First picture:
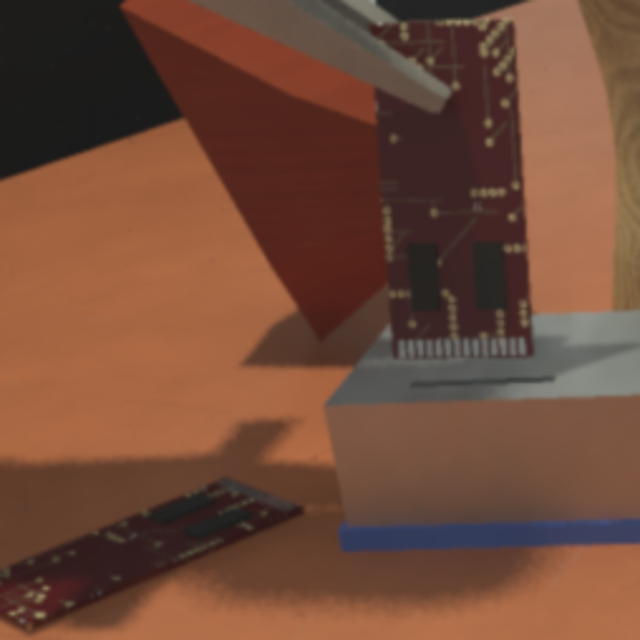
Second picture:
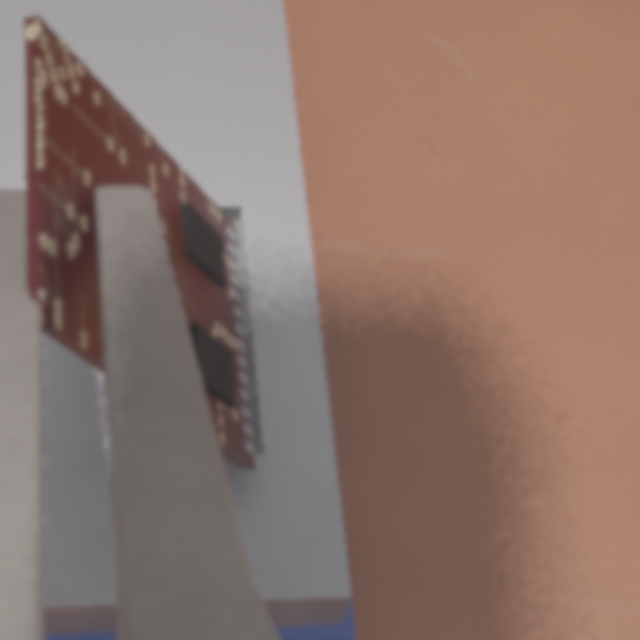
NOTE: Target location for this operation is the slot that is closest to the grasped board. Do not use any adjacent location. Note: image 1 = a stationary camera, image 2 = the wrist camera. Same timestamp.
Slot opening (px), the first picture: [482, 381]
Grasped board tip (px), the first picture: [463, 357]
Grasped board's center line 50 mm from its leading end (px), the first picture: [447, 114]
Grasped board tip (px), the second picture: [239, 342]
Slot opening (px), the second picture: [240, 325]
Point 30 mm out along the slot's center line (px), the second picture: [238, 256]
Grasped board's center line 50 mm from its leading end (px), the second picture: [100, 219]
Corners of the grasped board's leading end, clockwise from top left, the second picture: [223, 225], [235, 224], [256, 469], [243, 470]
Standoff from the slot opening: 5 mm
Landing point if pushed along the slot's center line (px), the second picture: [239, 353]
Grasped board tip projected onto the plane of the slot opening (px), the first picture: [467, 381]

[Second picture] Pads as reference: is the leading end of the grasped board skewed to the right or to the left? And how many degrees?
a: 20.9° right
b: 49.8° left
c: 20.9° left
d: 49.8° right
a

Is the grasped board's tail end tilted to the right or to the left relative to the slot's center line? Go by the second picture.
Left

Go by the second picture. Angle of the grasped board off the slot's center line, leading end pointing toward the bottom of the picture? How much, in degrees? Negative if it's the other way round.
+0.9

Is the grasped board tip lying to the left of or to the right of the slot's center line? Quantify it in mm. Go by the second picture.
0 mm
